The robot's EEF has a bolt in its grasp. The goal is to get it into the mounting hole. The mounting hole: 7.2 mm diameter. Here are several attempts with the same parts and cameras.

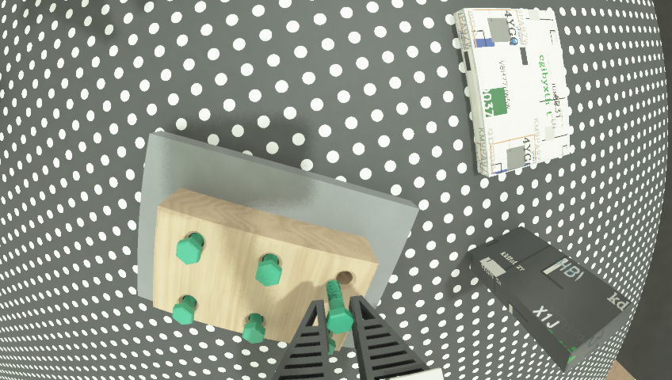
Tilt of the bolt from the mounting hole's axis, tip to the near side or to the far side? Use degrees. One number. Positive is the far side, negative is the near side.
0
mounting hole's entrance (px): [344, 279]
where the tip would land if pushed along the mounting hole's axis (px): [332, 283]

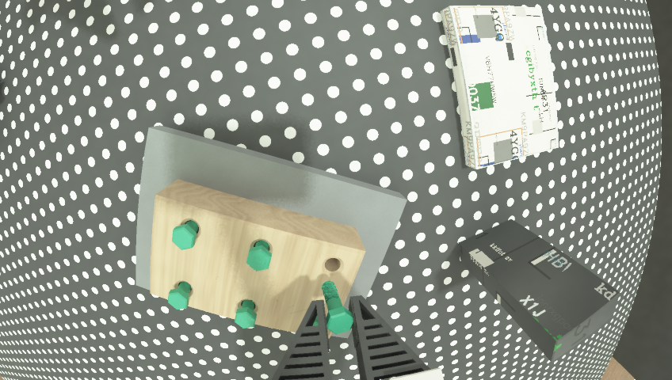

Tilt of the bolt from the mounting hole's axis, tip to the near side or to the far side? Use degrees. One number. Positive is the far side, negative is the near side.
0
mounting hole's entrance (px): [332, 266]
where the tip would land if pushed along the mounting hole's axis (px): [326, 274]

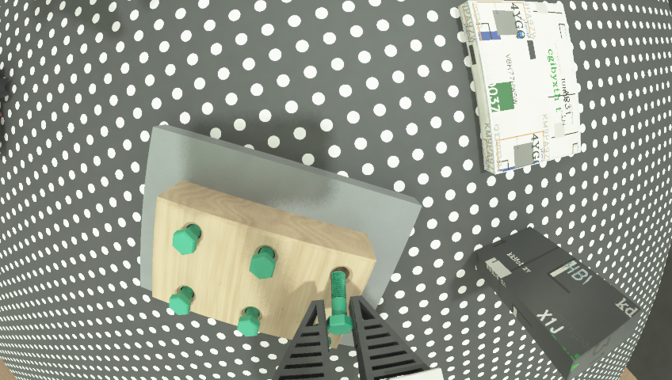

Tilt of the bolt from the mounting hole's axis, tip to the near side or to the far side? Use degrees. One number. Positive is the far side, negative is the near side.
-21
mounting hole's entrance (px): [341, 275]
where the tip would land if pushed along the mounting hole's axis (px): [338, 273]

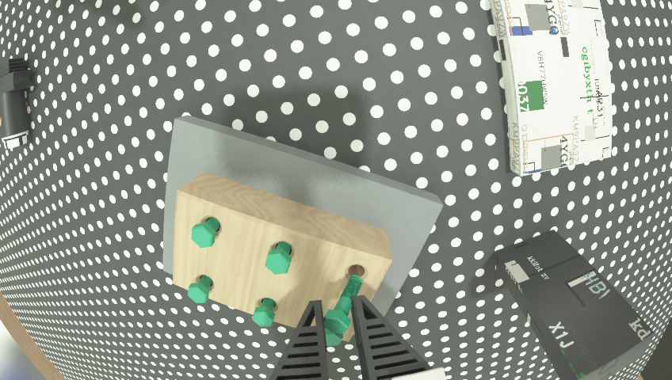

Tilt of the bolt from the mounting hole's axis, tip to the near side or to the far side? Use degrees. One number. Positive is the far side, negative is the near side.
-7
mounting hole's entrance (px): [356, 273]
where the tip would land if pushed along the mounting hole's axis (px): [356, 276]

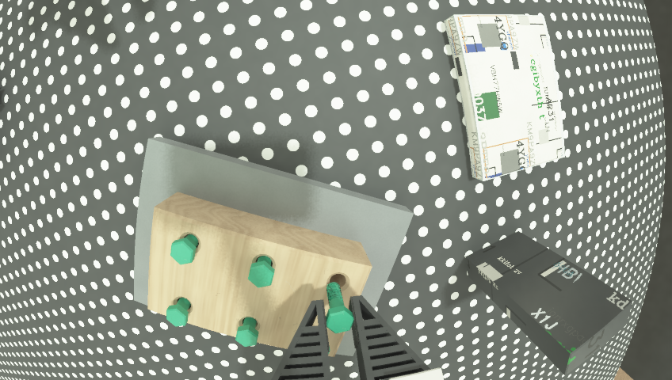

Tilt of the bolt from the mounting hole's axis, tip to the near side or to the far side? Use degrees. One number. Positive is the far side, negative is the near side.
1
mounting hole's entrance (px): [338, 282]
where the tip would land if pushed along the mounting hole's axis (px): [332, 286]

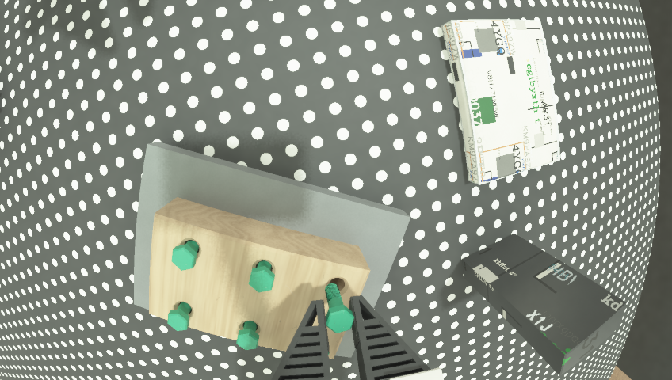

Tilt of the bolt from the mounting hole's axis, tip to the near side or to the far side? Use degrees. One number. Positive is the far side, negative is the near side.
3
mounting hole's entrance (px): [337, 286]
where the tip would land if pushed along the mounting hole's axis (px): [331, 286]

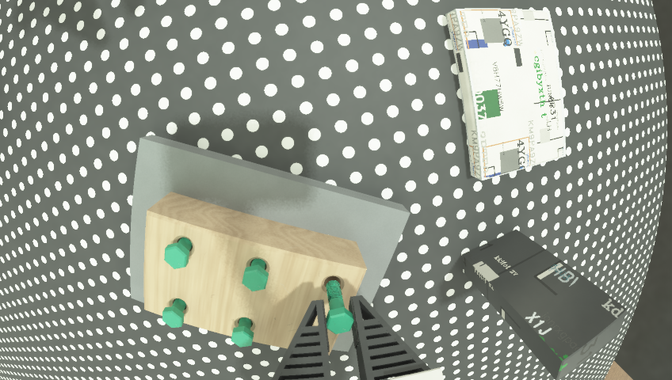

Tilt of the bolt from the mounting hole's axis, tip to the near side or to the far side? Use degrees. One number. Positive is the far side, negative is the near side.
0
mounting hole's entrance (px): [332, 284]
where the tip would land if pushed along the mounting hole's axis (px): [332, 284]
